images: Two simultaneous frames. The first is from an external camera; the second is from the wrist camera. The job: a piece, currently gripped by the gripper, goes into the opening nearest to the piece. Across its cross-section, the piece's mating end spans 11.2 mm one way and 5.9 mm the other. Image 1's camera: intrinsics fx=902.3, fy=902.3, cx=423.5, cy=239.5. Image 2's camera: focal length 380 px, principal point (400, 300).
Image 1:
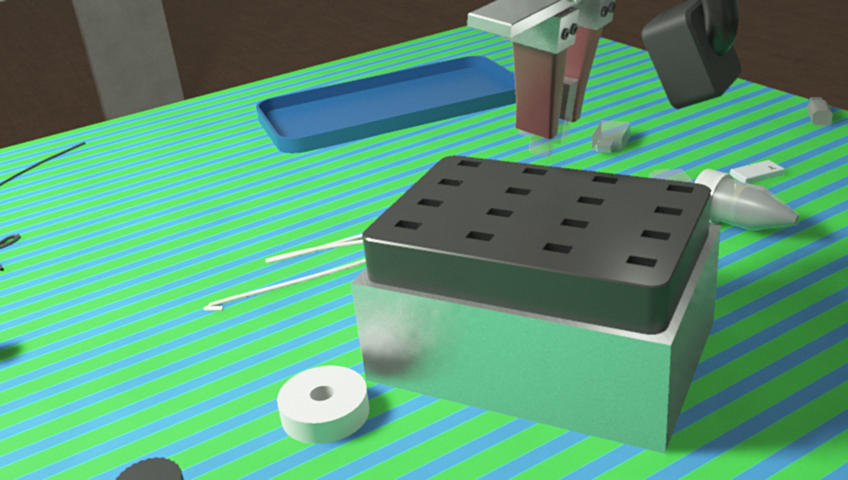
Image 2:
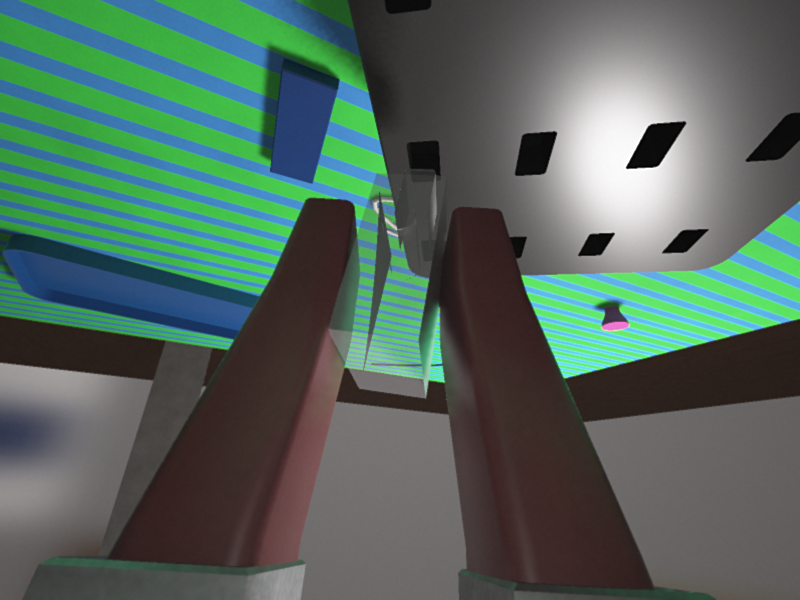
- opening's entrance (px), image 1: (534, 171)
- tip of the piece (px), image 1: (540, 153)
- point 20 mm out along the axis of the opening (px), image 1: (533, 135)
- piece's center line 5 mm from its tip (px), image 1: (542, 144)
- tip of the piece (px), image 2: (422, 189)
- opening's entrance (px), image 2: (424, 162)
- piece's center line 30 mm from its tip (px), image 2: (395, 314)
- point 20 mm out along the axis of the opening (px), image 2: (423, 237)
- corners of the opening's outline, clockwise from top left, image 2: (405, 142), (438, 140), (441, 180), (411, 182)
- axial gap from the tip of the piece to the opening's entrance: 10.6 mm
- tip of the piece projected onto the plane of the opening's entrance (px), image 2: (423, 150)
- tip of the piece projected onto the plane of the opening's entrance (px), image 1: (541, 172)
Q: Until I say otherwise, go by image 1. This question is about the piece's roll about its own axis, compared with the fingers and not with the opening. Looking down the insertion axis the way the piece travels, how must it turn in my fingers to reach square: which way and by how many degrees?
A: Clockwise, 8 degrees
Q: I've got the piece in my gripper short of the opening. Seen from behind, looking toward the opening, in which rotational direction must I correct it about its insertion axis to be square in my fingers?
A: Clockwise
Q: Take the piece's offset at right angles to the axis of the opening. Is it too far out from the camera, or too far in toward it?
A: Too far in toward the camera, 1.3 mm.
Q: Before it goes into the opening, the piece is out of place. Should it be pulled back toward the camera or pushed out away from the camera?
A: Pushed out
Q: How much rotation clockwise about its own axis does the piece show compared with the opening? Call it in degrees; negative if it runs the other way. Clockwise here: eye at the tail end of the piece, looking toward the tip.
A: 1
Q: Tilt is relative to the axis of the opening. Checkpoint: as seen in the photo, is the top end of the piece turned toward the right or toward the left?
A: right
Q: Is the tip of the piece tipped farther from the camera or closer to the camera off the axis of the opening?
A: closer
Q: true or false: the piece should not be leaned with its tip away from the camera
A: false
